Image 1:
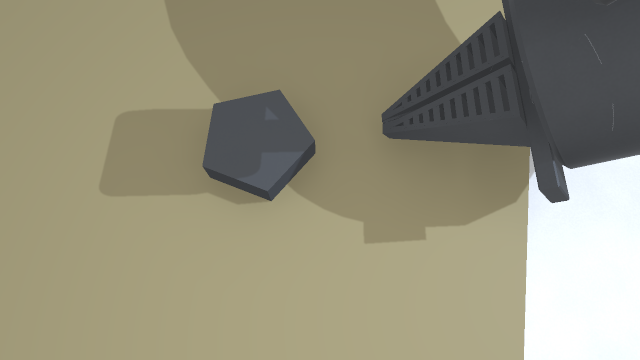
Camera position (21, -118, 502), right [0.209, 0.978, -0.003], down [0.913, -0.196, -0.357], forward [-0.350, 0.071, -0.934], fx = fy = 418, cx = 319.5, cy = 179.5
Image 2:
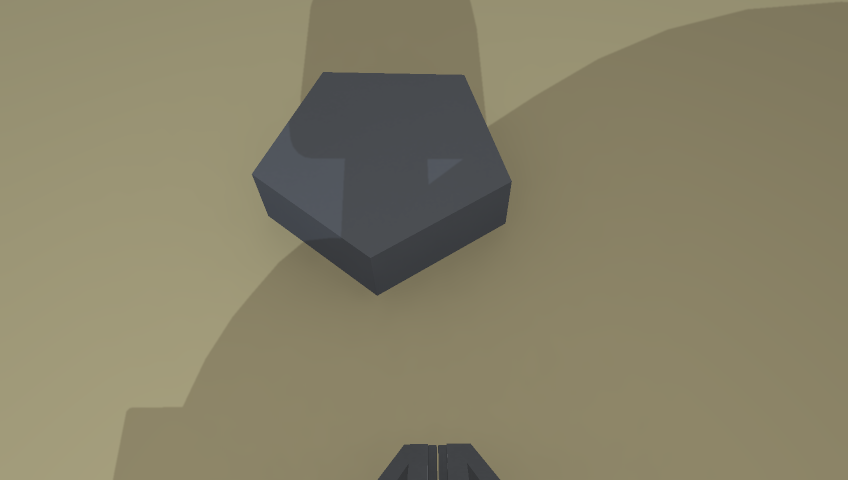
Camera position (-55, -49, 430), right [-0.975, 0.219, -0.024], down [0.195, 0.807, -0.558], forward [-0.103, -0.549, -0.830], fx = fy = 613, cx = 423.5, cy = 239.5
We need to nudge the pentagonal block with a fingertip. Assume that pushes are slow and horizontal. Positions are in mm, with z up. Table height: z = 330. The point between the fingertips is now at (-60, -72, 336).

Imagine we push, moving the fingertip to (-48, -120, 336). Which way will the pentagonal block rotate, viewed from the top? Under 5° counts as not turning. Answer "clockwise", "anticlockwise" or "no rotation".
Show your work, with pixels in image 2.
The push goes from (437, 461) to (320, 220).
In image 2, it goes mostly up.
The center of mass is at (386, 168).
The push's line passes left of the center of mass.
Pushing up, left of the center of mass, turns it clockwise.
Answer: clockwise
